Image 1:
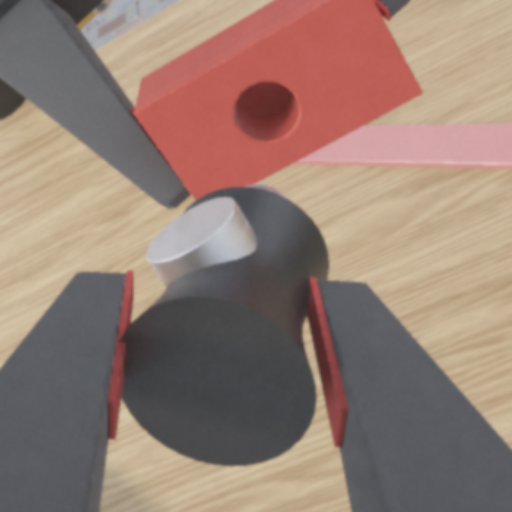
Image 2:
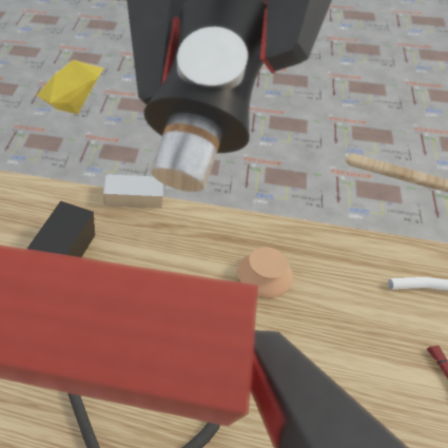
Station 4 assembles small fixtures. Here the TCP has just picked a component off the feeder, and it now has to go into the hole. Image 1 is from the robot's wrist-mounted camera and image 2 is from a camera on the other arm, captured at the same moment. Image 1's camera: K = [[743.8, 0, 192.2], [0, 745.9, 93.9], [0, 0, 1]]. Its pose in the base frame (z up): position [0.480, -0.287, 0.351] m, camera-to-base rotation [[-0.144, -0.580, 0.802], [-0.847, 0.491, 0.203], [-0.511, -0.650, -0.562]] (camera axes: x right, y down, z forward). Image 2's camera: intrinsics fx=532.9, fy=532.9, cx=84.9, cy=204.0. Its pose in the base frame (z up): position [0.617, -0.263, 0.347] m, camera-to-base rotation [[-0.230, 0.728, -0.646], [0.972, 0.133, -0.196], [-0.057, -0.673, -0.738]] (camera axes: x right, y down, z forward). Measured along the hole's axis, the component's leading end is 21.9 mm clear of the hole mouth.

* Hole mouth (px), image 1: (266, 112)
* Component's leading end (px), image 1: (260, 216)
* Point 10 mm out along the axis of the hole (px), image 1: (272, 139)
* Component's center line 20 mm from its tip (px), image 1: (235, 303)
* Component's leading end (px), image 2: (177, 180)
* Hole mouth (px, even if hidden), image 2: (125, 287)
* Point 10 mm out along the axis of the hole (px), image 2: (135, 229)
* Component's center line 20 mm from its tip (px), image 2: (209, 83)
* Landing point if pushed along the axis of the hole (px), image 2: (158, 299)
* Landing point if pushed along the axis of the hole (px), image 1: (249, 145)
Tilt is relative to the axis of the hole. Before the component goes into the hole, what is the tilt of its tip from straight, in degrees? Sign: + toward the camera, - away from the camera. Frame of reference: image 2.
-9°
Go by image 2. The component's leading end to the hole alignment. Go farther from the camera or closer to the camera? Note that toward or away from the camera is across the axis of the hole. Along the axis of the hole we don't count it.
Closer
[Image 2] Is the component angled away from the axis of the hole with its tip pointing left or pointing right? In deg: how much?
9 deg left
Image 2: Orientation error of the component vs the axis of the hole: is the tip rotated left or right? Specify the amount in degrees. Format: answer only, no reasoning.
9 deg left
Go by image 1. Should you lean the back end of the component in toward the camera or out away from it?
away
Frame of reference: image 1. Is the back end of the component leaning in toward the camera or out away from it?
toward
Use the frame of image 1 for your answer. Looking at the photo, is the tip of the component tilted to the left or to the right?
To the right.
